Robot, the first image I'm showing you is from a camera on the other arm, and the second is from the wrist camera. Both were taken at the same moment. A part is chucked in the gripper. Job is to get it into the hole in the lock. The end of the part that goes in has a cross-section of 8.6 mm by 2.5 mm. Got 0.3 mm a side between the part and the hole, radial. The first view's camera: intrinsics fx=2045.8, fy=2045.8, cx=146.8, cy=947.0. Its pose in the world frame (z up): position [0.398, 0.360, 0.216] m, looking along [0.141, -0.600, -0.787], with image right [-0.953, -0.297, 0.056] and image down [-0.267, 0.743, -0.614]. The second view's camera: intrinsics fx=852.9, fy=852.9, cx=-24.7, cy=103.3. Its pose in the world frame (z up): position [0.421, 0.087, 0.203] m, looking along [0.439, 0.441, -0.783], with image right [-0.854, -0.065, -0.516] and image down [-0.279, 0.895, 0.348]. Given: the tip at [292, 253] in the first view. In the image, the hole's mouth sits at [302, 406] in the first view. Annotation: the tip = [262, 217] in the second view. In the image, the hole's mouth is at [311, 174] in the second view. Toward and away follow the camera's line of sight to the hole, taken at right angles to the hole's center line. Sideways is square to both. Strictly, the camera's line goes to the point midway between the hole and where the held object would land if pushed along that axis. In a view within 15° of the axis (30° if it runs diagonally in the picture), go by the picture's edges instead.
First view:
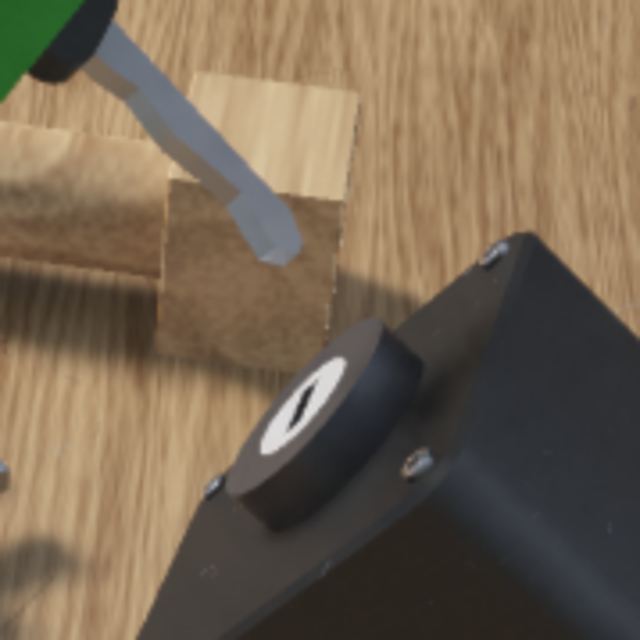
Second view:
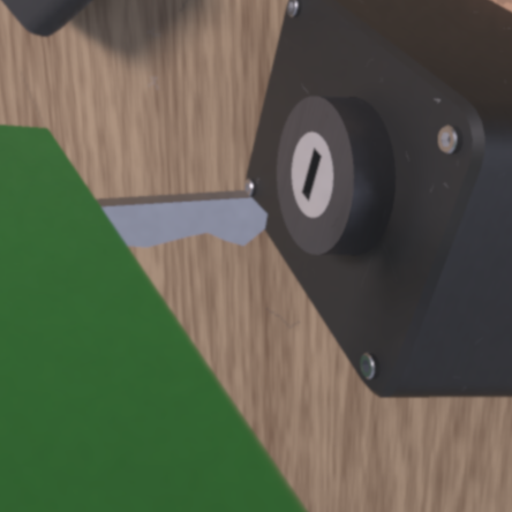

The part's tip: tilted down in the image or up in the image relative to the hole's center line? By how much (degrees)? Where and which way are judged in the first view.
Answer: Down, 3°
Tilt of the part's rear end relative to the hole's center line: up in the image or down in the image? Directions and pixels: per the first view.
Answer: Up
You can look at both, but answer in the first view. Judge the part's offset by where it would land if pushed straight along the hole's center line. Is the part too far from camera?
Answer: No
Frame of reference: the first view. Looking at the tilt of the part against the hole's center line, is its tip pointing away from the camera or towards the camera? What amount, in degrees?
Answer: Away, 4°
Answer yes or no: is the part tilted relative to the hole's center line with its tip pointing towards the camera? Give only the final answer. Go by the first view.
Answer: No
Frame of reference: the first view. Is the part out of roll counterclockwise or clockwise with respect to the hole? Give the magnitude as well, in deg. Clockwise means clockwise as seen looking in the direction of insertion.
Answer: Counterclockwise, 4°
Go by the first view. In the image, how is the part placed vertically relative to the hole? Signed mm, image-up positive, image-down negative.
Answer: +11.9 mm
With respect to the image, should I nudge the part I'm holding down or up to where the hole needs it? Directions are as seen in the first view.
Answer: down
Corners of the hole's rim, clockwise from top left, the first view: [303, 391], [319, 377], [300, 422], [284, 435]
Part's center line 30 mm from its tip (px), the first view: [103, 52]
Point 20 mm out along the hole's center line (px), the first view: [178, 293]
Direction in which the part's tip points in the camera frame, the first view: [0.70, 0.57, 0.42]
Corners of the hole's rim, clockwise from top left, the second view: [314, 147], [322, 156], [309, 201], [301, 192]
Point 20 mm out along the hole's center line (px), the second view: [197, 172]
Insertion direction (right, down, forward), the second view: [1.00, 0.03, 0.09]
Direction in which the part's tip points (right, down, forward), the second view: [0.99, -0.04, 0.15]
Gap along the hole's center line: 14.2 mm
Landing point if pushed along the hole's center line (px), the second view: [350, 218]
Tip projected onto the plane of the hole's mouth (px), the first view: [382, 338]
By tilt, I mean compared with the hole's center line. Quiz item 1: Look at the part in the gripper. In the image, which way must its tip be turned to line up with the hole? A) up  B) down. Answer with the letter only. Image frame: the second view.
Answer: B
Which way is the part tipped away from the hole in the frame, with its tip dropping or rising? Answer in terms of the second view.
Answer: rising
